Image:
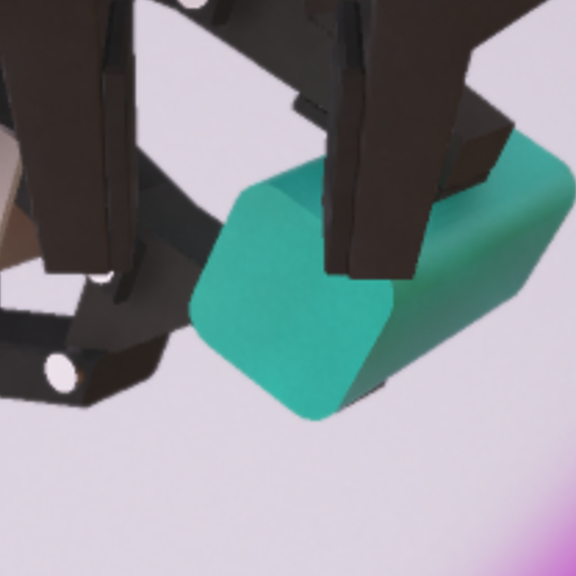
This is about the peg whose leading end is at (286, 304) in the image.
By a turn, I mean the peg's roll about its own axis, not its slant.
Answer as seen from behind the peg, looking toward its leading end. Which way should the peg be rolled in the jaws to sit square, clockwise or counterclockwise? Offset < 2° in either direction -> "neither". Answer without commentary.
Clockwise
